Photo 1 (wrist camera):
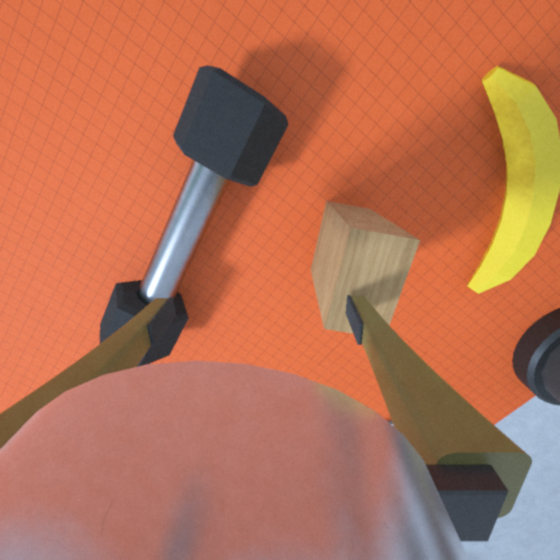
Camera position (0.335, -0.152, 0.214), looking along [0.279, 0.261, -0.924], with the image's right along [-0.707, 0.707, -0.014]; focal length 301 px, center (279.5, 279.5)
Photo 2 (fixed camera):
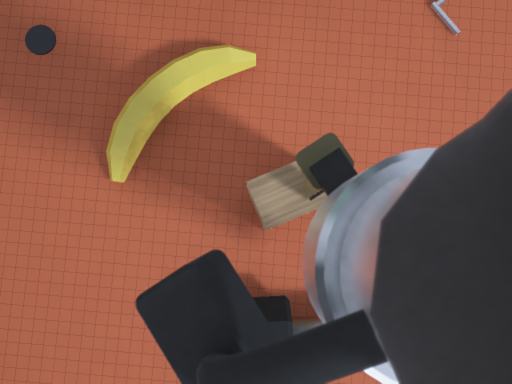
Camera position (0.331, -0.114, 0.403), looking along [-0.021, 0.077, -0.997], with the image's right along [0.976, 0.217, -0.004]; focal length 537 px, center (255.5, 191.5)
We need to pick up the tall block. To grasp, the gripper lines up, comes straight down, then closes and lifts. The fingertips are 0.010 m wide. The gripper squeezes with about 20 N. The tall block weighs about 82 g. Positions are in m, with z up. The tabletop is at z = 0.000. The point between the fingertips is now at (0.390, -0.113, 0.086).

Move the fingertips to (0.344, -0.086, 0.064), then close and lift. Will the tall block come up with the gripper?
Yes.

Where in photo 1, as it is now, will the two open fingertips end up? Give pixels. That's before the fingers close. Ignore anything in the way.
(283, 264) and (440, 262)
